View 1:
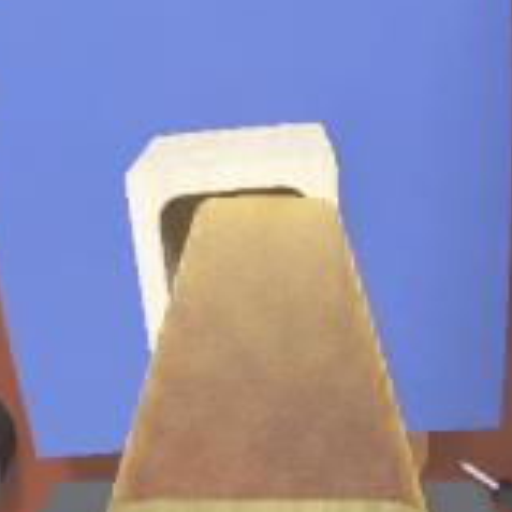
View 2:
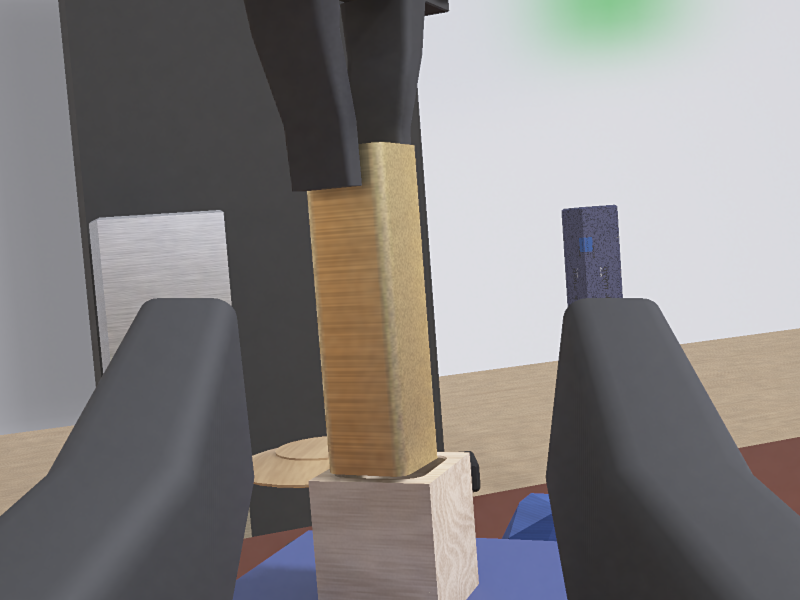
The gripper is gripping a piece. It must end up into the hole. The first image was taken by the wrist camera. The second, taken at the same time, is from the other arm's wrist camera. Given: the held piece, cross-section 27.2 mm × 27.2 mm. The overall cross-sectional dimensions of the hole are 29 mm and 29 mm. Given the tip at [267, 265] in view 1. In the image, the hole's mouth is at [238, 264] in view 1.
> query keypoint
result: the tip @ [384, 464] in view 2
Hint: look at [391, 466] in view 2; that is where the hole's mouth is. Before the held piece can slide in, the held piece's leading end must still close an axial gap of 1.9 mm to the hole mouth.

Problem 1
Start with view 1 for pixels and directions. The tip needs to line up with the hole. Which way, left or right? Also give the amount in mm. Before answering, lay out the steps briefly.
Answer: Tip at [267, 265], hole at [238, 264]
Gap along the axis ≈ 1.9 mm
Pushed straight in, it lands at [267, 262]
Its miss has a component of 28.4 px right
Scale that way ≈ 5.17 px/mm
Offset = 28.4 / 5.17 = 5.5 mm
So: left, 5.5 mm

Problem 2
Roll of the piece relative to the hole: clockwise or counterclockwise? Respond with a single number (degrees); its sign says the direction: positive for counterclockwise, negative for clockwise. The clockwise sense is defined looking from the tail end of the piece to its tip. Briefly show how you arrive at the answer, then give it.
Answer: Across its tip, its midline runs from [196, 266] to [338, 266]
Matched to the hole, that would run from [196, 271] to [338, 260]
So it's rolled about 4° clockwise
So: -4

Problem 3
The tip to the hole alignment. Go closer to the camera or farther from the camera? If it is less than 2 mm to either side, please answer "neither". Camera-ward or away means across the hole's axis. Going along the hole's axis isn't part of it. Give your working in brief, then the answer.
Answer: View 1: tip at [267, 265], hole at [238, 264]
View 2: tip at [384, 464], hole at [391, 466]
Let g be the gap along the axis, d the offset away from view 1's camera, and s the offset to the right in view 1
s ≈ 5.5 mm
In view 1 it looks -0.3 mm out along the axis: 0.32 g + 0.95 d - 0.05 s = -0.3
In view 2 it looks 0.7 mm out along the axis: 0.97 g + 0.12 d - 0.2 s = 0.7
Solving: g = 1.9 mm, d = -0.7 mm
So: neither

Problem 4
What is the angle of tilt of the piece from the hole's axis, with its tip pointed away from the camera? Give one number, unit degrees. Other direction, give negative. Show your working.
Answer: If it were straight, the piece would be seen about 18° from end-on
It's seen about 18° from end-on
Its tail end leans 18 - 18 = 0°
So: 0

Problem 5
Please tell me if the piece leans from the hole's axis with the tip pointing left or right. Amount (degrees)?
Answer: 0 deg
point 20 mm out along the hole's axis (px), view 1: [235, 300]
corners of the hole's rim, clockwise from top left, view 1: [155, 198], [309, 185], [317, 327], [174, 338]
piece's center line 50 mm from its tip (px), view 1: [267, 382]
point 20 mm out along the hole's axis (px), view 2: [386, 403]
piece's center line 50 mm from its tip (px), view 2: [371, 304]
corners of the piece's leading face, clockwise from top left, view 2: [324, 473], [365, 453], [441, 455], [405, 477]
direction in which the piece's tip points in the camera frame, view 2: [0.08, 0.99, 0.07]
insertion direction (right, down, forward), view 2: [0.08, 0.99, 0.07]
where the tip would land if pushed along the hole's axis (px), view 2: [384, 470]
